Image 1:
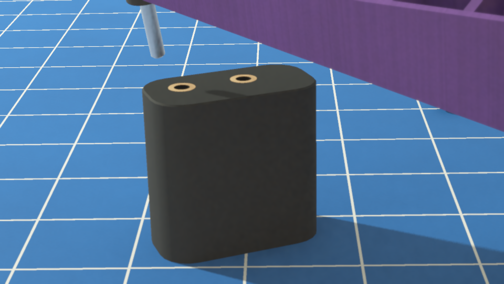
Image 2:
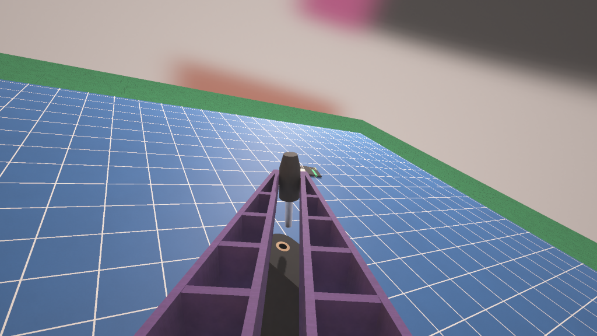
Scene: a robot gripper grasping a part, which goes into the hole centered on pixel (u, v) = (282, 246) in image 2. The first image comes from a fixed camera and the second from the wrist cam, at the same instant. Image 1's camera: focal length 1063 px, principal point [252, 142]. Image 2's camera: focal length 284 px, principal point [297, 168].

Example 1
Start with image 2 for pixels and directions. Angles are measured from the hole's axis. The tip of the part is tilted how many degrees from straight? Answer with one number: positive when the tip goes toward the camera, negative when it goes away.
-2°

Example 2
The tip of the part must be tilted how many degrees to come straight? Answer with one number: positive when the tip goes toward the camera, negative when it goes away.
+2°

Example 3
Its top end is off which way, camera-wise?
Toward the camera.

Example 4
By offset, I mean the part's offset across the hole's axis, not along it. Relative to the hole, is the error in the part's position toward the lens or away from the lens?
Away from the lens

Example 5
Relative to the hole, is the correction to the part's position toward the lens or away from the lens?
Toward the lens

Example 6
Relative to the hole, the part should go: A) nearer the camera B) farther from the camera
A

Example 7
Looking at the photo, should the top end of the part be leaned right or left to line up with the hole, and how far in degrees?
Right, 14°
